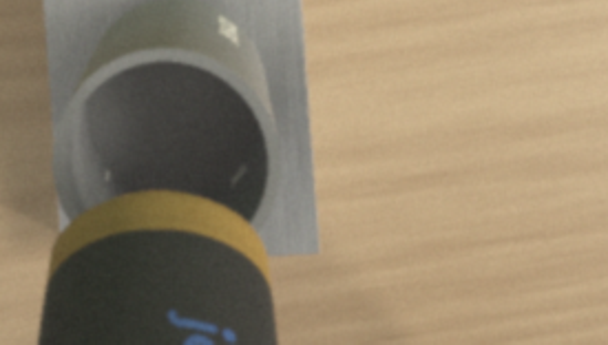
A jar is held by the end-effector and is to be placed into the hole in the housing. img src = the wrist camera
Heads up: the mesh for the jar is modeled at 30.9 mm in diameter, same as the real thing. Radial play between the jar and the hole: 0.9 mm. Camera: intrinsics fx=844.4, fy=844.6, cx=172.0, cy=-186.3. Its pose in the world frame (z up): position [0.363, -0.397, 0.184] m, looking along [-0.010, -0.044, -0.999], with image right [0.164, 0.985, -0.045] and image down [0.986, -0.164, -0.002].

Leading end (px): (159, 257)
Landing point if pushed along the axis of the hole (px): (164, 210)
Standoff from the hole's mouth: 14.1 mm
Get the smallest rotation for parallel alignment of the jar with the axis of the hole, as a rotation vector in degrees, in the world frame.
[-2, -26, 0]
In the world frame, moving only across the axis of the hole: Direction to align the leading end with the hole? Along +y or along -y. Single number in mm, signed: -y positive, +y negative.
-1.5
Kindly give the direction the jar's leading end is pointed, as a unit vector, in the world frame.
[-0.43, 0.03, -0.90]
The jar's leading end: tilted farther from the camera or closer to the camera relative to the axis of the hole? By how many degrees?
Closer, 25 deg
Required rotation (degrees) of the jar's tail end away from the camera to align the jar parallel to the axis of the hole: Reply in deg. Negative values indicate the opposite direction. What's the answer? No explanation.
-25
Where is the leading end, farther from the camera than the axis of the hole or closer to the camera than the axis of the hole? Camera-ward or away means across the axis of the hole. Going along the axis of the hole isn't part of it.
Farther
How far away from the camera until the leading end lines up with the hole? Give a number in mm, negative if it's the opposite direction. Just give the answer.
-7.6
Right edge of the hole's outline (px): (267, 177)
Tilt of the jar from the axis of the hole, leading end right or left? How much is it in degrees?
Left, 5 deg
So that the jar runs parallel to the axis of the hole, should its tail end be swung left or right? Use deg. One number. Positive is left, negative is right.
+5
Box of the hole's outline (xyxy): [64, 61, 268, 265]
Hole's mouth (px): (165, 163)
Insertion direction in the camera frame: [0.05, 0.00, 1.00]
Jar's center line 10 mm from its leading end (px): (158, 325)
